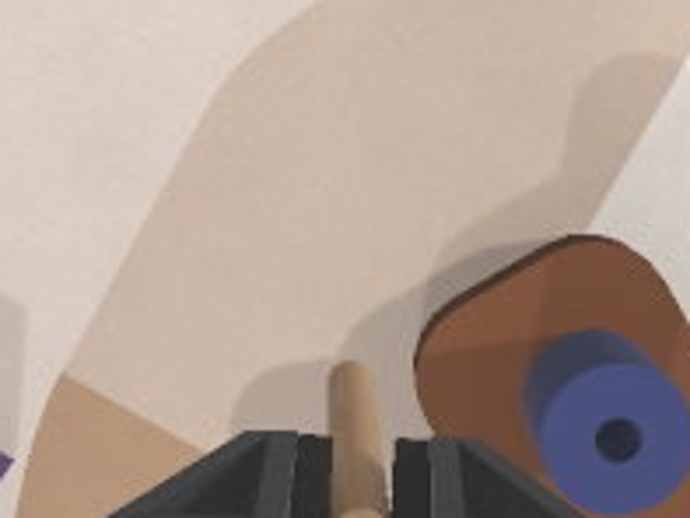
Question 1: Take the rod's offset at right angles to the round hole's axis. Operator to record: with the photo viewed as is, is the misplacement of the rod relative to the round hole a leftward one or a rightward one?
Leftward

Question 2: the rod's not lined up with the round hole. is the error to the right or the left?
to the left

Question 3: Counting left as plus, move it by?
-26.8 mm

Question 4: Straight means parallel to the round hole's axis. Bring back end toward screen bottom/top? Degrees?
Toward screen top, 4°

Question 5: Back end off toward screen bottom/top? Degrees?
Toward screen bottom, 4°

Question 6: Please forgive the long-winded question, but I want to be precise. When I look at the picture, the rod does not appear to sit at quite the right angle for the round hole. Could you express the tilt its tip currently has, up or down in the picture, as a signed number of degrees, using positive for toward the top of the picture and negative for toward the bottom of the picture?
+4°

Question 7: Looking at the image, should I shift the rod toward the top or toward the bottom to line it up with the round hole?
Shift it toward the bottom of the image.

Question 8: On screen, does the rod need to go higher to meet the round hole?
No
